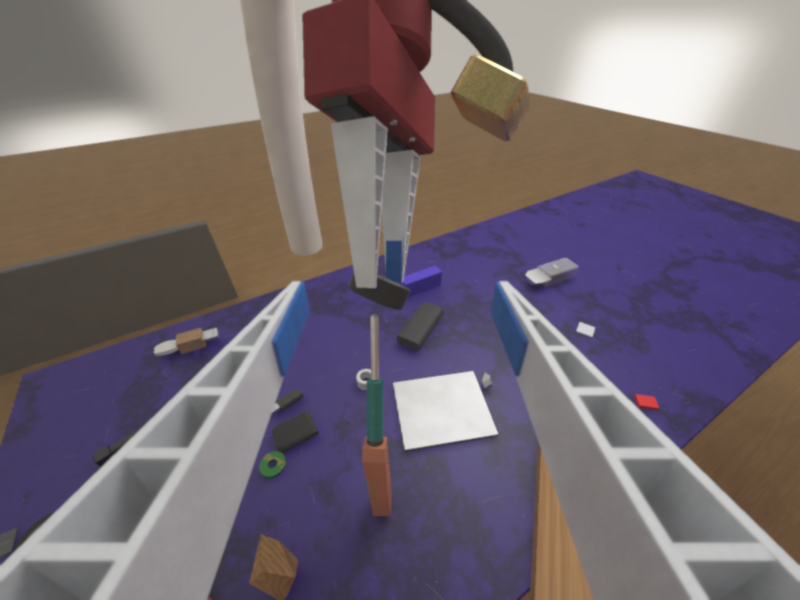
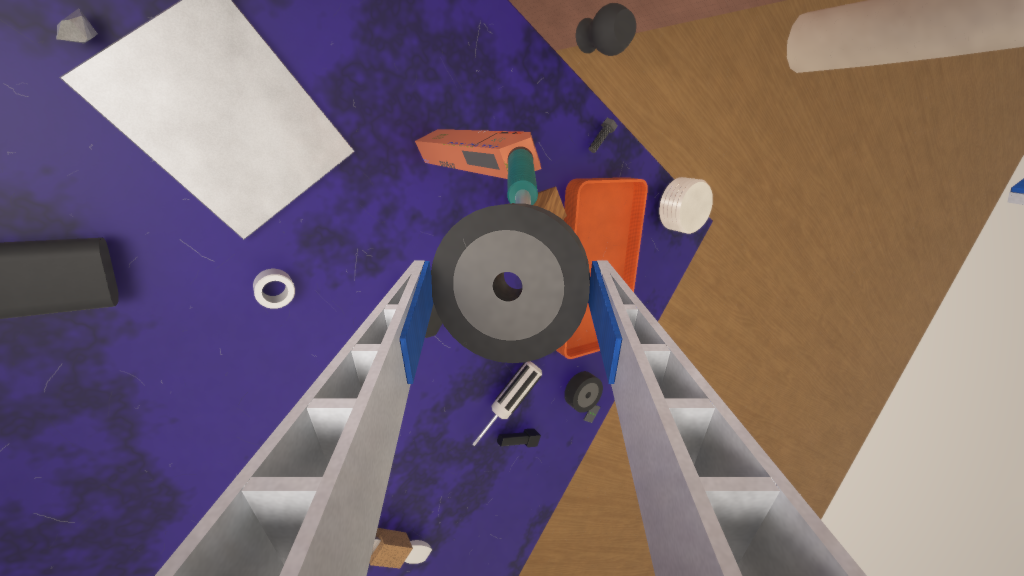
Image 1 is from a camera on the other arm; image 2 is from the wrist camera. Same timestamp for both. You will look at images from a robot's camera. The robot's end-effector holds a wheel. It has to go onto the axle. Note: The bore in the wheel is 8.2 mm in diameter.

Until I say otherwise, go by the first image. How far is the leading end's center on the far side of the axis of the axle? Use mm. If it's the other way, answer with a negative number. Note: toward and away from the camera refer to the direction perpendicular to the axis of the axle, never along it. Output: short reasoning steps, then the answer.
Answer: The first image: leading end at x=375, y=298, axle at x=374, y=315
The second image: leading end at x=517, y=275, axle at x=526, y=252
Let g be the gap along the axis, d the offset away from the first image's camera, and s the offset to the right in the first image
s ≈ 0.1 mm
In the first image it looks 12.3 mm out along the axis: 0.98 g + 0.18 d = 12.3
In the second image it looks -3.1 mm across the axis (right is positive): -0.93 d - 0.37 s = -3.1
Solving: g = 11.9 mm, d = 3.3 mm
Answer: 3.3
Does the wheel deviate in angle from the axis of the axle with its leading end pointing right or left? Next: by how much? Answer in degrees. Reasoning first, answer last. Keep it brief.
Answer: Leading end at x=375, y=298
10 mm back along its center line: x=380, y=286
If it were straight, that would be at x=375, y=284
The difference has a component of 5.4 px right
At about 1.36 px/mm, that's 5.4 / 1.36 = 4.0 mm
Its tail end leans asin(4.0 / 10) = 24° that way, so its leading end points left
Answer: 24 degrees left
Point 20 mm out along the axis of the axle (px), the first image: x=374, y=288
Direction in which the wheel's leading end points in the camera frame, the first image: [-0.40, 0.91, 0.09]
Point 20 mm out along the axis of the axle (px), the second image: x=528, y=286
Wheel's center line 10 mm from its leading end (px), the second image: x=511, y=282
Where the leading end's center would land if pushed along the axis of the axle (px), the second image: x=516, y=256
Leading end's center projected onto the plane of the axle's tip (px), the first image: x=375, y=314
